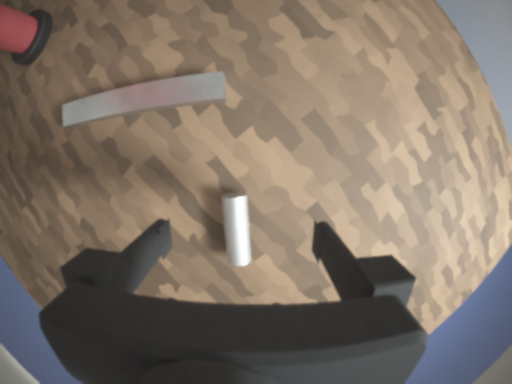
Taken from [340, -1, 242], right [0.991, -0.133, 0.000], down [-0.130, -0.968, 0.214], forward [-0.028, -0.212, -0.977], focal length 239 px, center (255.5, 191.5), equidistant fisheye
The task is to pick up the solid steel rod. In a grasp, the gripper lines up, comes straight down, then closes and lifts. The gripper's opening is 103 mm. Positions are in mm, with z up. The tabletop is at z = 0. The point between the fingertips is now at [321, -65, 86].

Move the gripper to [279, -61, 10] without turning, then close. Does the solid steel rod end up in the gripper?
Yes.

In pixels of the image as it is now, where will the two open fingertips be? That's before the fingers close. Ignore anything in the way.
[159, 206] and [255, 208]

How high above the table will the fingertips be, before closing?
10 mm
